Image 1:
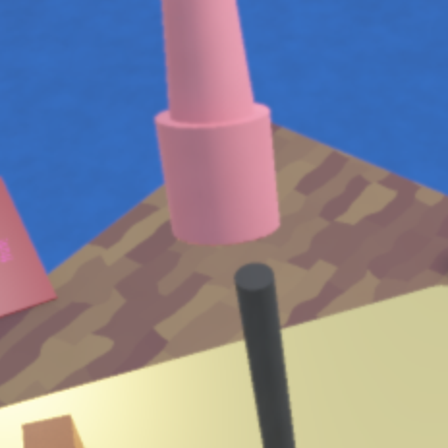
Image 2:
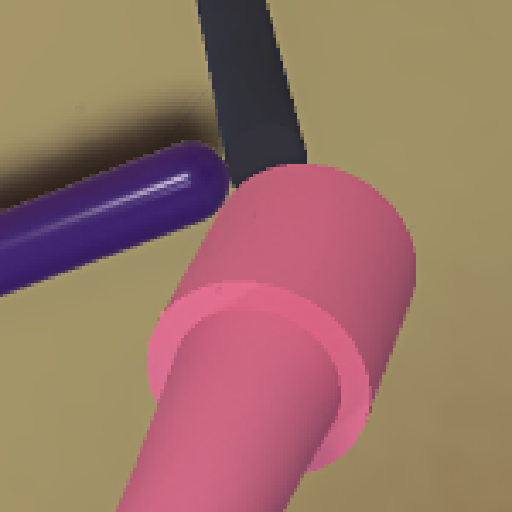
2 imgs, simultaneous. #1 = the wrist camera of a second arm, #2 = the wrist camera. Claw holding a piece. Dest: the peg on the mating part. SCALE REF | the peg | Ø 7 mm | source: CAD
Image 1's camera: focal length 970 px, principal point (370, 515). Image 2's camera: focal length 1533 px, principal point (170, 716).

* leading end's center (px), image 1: (226, 228)
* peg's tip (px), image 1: (254, 276)
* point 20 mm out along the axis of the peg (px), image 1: (239, 177)
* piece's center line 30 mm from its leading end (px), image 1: (201, 23)
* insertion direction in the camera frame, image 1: [0.02, 0.57, 0.82]
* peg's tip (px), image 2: (267, 163)
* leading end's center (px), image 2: (313, 261)
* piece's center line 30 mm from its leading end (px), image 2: (209, 486)
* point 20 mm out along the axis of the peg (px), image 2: (293, 280)
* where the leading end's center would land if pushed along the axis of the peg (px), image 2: (296, 192)
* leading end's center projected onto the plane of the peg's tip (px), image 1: (236, 286)
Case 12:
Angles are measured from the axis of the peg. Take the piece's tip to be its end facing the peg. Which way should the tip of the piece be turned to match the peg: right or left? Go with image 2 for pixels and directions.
Left
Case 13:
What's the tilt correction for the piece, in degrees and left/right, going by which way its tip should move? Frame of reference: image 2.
20.9° left
